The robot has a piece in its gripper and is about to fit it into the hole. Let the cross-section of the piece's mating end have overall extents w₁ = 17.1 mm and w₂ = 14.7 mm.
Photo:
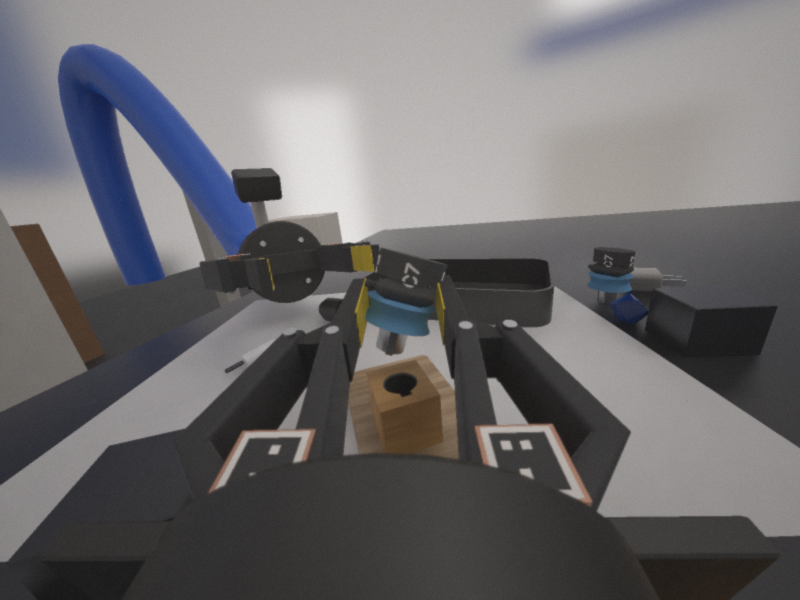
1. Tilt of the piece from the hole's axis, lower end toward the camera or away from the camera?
Toward

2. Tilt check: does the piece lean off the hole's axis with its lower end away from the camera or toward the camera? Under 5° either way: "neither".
Toward

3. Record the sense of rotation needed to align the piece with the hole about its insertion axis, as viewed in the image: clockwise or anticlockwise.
anticlockwise

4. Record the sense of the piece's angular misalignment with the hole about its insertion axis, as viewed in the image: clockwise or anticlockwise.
clockwise

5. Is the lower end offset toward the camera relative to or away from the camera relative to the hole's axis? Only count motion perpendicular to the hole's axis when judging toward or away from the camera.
Away

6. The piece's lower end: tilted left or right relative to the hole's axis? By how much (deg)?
Left, 21°

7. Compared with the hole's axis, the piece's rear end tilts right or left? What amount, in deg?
Right, 21°
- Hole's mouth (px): (400, 382)
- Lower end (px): (389, 348)
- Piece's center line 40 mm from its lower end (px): (409, 272)
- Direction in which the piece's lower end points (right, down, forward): [-0.25, 0.95, 0.20]
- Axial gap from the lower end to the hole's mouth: 10 mm
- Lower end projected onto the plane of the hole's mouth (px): (391, 365)
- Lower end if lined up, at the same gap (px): (398, 364)
